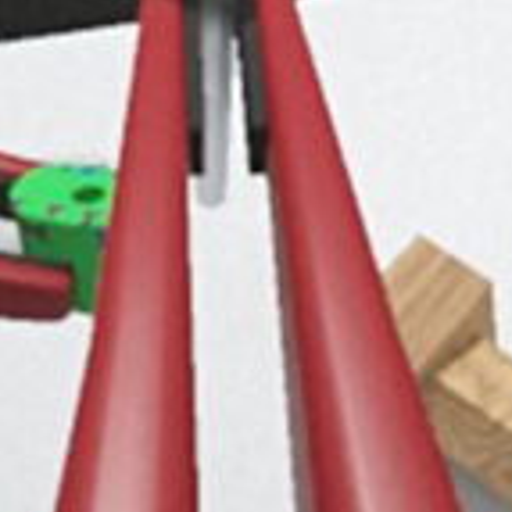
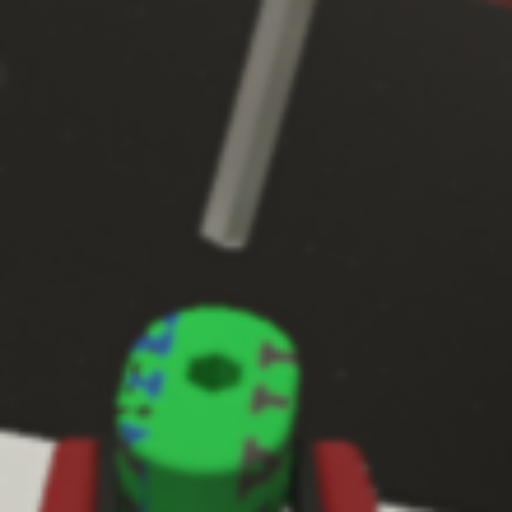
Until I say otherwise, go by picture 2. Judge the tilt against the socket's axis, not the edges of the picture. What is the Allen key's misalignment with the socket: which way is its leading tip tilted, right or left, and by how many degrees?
Left, 12 degrees
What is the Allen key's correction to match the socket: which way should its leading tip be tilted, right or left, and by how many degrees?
Right, 12 degrees
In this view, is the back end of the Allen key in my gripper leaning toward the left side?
No
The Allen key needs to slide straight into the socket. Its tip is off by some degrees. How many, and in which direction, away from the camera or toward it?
10 degrees, toward the camera.
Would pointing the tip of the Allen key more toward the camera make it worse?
Yes
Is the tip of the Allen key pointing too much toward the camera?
Yes
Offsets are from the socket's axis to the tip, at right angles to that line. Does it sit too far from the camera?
Yes.
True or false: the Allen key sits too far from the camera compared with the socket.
True
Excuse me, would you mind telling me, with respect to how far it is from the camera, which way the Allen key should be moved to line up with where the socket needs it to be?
Nearer the camera
